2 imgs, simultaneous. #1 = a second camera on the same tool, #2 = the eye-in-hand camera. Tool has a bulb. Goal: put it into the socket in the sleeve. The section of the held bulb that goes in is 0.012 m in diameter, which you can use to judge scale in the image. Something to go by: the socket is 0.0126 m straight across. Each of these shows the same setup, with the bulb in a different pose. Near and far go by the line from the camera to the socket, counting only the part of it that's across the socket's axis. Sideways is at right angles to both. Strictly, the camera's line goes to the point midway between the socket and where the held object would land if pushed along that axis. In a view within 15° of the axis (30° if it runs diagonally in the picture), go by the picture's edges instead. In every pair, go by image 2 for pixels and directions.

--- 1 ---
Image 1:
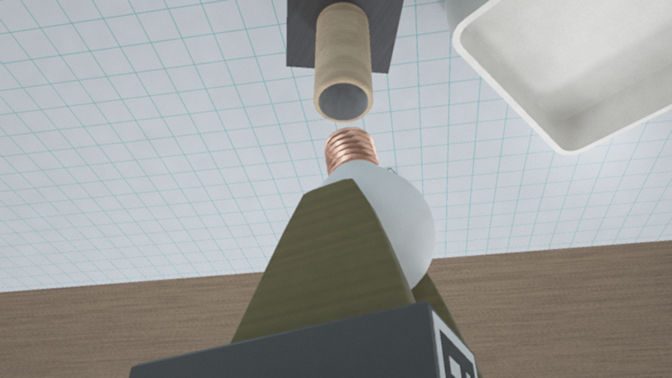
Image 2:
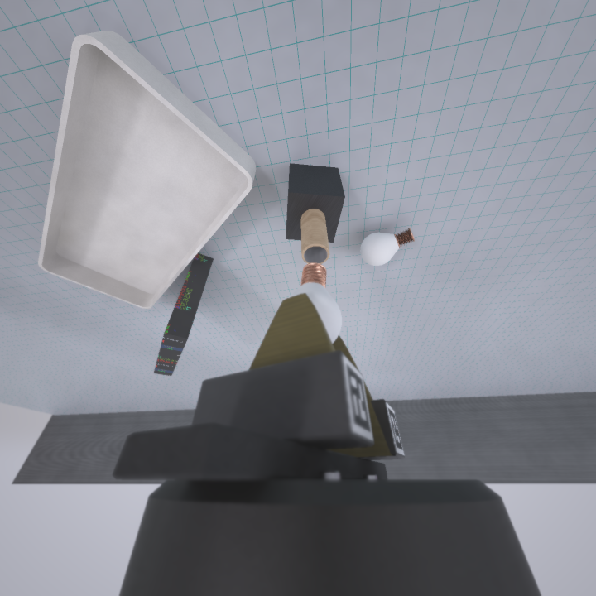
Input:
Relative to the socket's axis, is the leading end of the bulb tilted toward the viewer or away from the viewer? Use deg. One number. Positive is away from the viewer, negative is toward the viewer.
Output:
-6
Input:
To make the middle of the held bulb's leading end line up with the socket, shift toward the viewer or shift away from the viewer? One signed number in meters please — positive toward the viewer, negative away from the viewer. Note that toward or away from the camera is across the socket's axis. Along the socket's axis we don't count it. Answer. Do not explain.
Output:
-0.0021
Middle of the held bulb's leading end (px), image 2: (314, 269)
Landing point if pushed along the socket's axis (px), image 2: (313, 252)
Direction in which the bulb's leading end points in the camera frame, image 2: [0.11, -0.85, 0.52]
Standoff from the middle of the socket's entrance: 0.0128 m

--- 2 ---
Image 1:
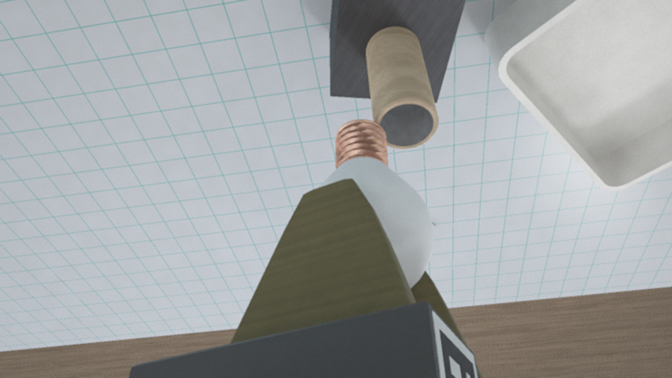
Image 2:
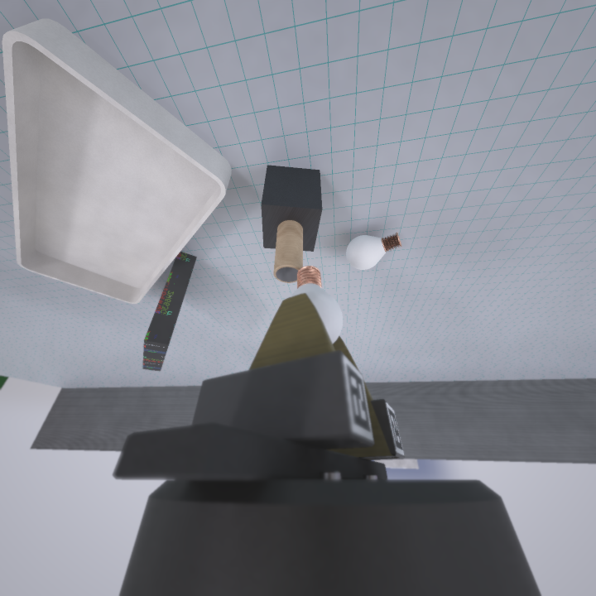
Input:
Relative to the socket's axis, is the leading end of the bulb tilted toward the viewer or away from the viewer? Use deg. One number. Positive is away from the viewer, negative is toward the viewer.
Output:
6
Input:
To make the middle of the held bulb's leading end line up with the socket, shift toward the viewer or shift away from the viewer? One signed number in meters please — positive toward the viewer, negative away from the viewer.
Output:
-0.0024
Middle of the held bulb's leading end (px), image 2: (308, 273)
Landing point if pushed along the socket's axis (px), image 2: (308, 272)
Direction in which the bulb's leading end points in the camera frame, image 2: [0.00, -0.79, 0.62]
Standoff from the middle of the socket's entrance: 0.0007 m

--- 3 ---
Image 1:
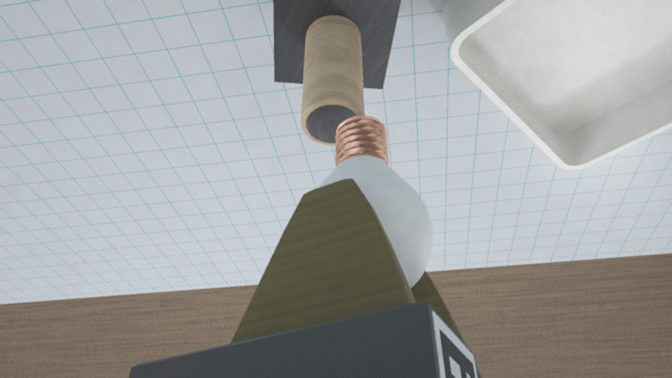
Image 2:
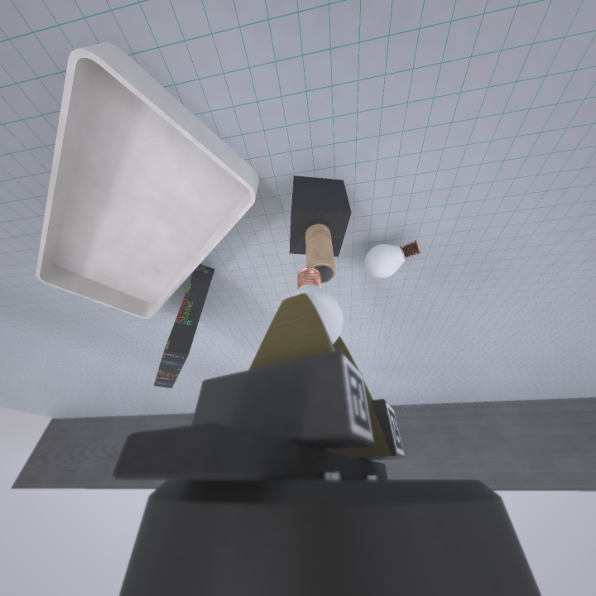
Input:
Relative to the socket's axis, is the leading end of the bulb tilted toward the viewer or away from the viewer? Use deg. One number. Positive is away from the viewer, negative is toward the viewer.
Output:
3
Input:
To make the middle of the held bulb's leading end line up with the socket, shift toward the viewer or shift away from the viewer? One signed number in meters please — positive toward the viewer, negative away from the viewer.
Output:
-0.0013
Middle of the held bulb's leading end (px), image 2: (308, 275)
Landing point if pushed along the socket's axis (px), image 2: (308, 273)
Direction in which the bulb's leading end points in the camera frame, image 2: [0.00, -0.75, 0.66]
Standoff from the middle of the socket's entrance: 0.0016 m

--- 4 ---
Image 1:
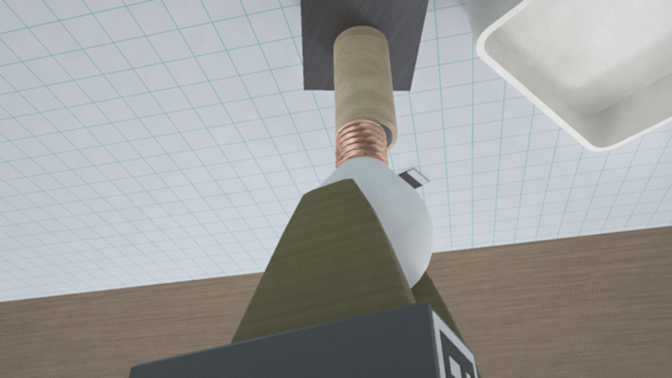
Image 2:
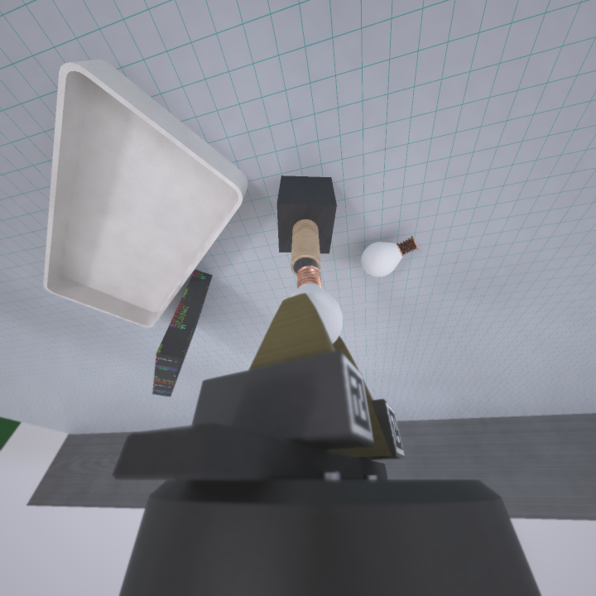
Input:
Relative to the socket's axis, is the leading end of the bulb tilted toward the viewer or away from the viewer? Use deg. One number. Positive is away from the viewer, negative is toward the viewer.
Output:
-4
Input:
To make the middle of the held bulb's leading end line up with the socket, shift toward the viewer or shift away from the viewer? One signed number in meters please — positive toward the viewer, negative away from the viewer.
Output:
0.0029
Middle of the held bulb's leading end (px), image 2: (308, 273)
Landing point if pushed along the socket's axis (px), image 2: (308, 271)
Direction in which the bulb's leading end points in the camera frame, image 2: [0.00, -0.79, 0.62]
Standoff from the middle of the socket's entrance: 0.0014 m

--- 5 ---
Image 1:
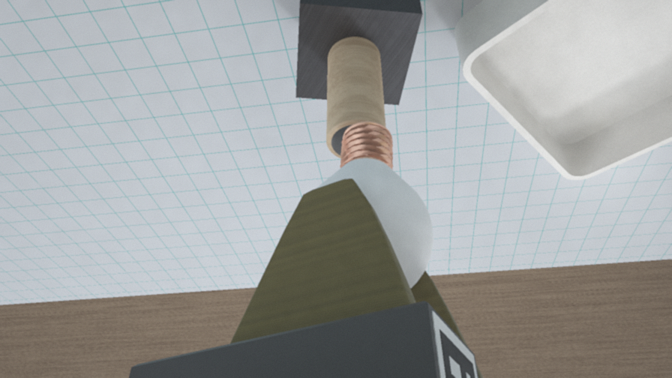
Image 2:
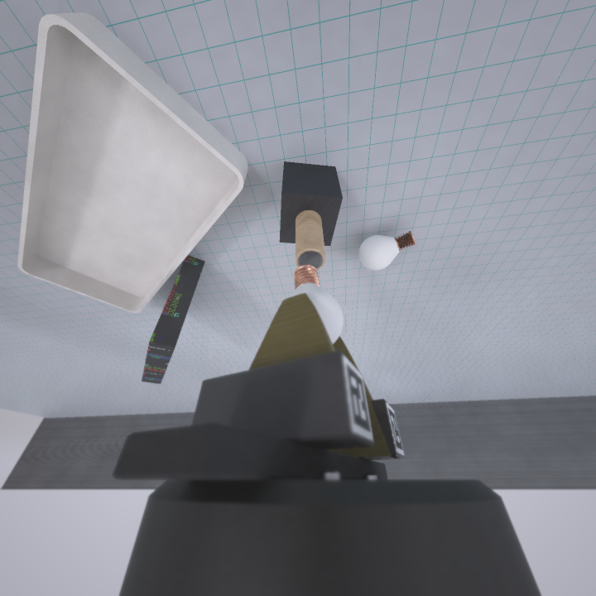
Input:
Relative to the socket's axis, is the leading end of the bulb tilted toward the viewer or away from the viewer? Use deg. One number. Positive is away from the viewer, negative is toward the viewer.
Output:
-2
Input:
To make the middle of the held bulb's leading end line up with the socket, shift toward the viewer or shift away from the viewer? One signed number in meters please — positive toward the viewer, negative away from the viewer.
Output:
0.0048
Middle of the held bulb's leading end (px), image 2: (305, 272)
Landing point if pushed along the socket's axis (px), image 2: (305, 268)
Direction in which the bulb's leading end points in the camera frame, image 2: [-0.06, -0.80, 0.60]
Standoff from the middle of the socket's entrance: 0.0033 m

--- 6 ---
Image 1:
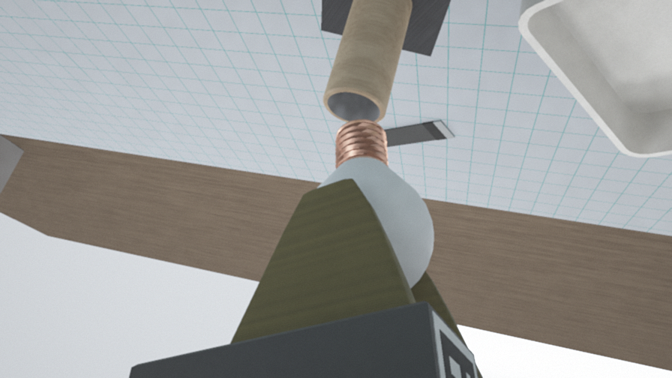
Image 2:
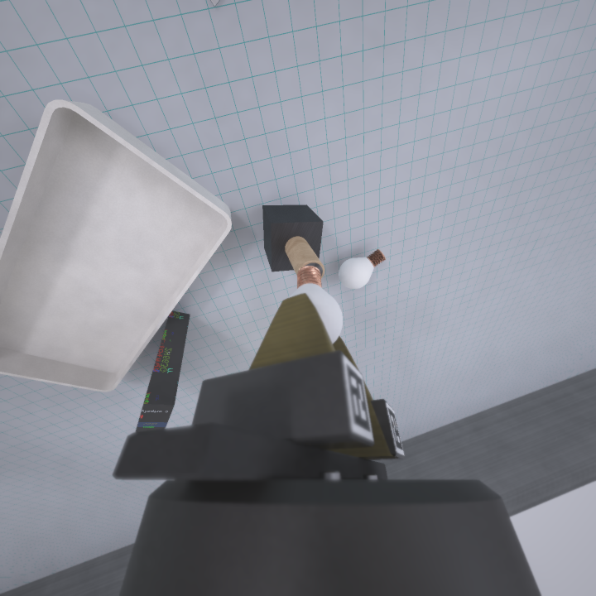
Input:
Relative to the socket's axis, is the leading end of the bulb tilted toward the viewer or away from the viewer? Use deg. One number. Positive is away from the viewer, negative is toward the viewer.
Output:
-7
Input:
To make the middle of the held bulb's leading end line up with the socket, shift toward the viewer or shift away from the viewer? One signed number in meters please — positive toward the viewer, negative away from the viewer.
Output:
-0.0042
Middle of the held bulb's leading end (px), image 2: (308, 273)
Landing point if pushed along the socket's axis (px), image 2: (306, 268)
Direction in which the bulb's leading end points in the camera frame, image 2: [0.00, -0.79, 0.62]
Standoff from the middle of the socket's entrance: 0.0049 m
